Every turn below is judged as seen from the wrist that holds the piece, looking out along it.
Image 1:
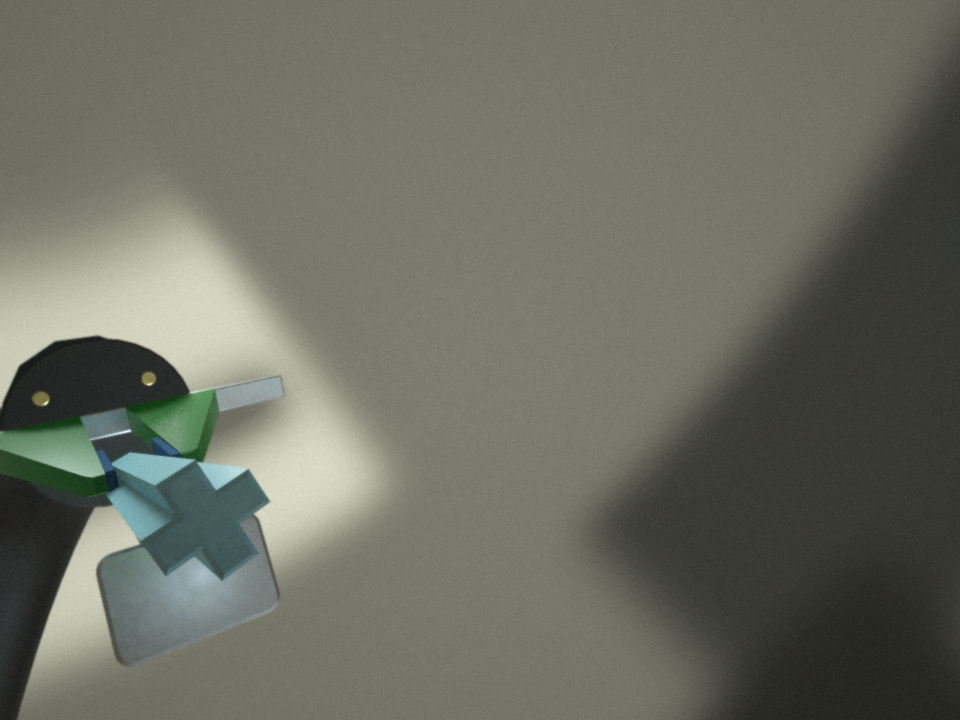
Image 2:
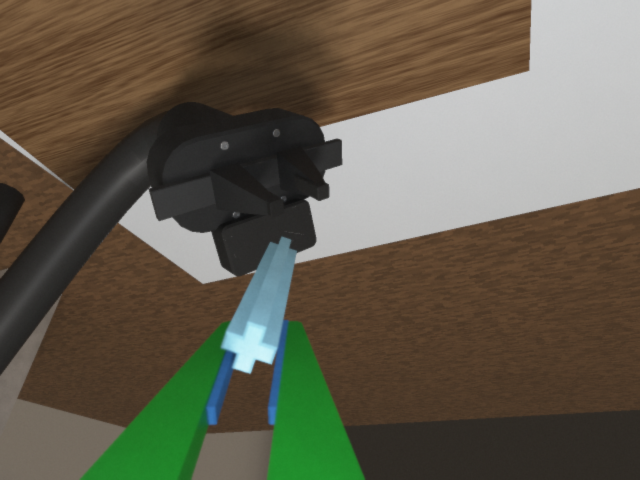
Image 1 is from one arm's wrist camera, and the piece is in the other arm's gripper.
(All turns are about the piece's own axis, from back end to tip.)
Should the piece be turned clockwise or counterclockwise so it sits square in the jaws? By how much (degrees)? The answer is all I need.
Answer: Counterclockwise, 20 deg

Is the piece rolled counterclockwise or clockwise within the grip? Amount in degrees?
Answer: Clockwise, 20 deg
